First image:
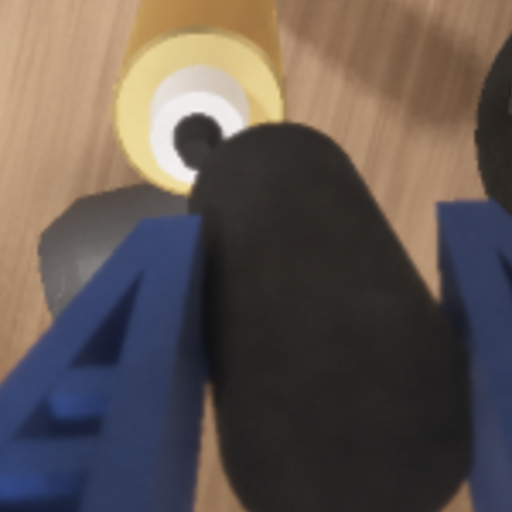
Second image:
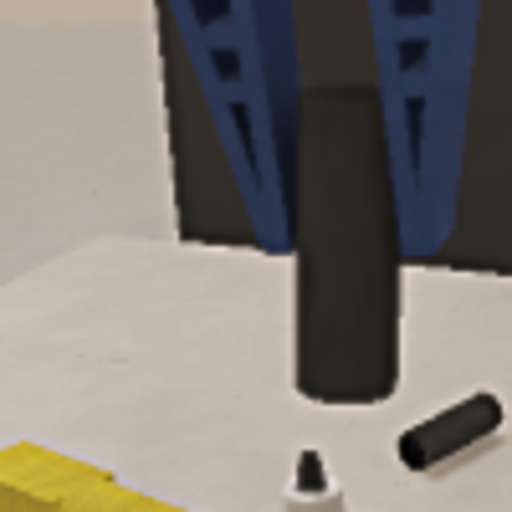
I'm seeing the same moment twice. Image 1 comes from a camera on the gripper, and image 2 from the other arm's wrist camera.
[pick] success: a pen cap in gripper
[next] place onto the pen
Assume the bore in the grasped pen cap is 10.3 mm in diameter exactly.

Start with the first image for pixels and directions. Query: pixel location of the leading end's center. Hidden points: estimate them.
(276, 207)
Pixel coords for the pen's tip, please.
(196, 155)
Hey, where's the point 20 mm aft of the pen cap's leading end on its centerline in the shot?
(307, 296)
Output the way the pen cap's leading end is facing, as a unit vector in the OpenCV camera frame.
[-0.15, -0.07, 0.99]
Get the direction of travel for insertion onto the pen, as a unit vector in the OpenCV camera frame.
[-0.09, -0.14, 0.99]
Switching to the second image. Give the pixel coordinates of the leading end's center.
(345, 387)
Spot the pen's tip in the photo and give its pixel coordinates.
(309, 454)
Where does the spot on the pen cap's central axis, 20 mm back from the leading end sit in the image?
(349, 239)
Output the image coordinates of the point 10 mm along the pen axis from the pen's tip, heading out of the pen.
(303, 386)
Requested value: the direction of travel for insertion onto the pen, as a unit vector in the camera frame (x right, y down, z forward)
[0.08, 0.92, 0.39]
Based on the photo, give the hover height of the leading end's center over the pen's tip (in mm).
10.8 mm
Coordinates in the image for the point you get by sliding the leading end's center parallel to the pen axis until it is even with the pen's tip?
(350, 462)
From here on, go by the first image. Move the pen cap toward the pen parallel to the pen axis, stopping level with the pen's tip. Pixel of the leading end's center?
(272, 163)
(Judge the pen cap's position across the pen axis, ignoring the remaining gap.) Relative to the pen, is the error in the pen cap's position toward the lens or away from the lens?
Away from the lens
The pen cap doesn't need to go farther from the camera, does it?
No, it doesn't.
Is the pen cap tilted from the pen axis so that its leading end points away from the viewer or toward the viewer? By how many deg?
Away, 4°
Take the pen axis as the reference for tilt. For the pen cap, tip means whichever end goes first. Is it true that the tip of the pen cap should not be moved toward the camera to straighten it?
No
